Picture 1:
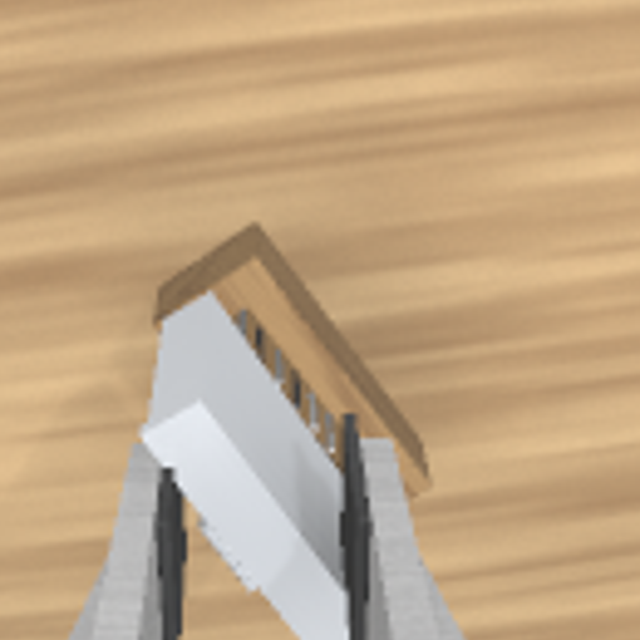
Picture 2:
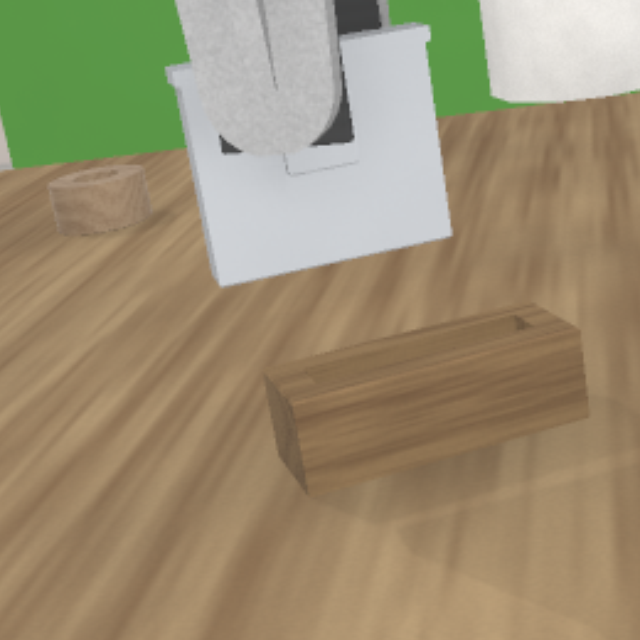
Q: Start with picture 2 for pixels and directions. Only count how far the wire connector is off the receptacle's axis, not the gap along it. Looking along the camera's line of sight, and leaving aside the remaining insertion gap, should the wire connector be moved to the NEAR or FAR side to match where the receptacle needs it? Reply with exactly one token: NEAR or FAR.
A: FAR

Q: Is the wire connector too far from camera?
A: No

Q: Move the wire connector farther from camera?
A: Yes

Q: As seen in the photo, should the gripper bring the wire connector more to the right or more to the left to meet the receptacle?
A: It should bring it more to the right.
